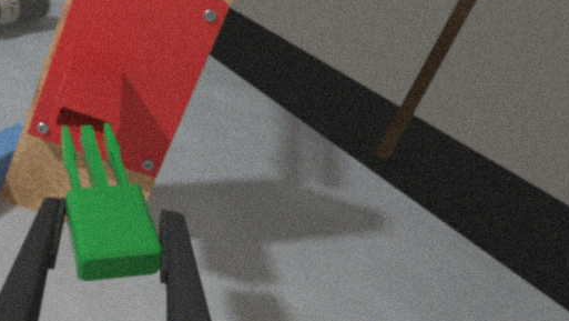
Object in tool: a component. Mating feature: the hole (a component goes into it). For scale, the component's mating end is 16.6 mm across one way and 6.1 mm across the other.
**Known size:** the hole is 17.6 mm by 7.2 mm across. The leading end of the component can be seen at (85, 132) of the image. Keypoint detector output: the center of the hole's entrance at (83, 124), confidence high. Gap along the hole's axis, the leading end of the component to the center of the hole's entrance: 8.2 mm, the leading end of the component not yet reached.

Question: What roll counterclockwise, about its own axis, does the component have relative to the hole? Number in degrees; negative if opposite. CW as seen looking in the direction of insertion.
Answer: 16
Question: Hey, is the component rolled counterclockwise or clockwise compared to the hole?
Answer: counterclockwise
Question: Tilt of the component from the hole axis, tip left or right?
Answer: left
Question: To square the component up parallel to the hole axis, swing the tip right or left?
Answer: right
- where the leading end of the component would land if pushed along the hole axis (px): (87, 121)
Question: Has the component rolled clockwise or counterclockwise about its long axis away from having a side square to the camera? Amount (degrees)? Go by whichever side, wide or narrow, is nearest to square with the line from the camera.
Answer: 15° clockwise
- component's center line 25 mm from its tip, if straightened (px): (77, 174)
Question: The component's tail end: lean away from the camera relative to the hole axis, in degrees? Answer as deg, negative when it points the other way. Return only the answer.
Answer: 10
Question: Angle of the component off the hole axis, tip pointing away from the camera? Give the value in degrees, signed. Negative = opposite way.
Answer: -10
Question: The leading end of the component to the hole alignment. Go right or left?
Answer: left
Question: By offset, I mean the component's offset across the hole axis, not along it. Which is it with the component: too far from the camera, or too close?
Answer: Too close to the camera, 1.3 mm.
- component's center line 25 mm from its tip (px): (100, 189)
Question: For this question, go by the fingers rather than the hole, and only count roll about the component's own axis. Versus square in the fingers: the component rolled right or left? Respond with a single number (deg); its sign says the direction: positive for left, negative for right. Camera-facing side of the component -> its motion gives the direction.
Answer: -1
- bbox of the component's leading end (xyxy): [61, 123, 109, 141]
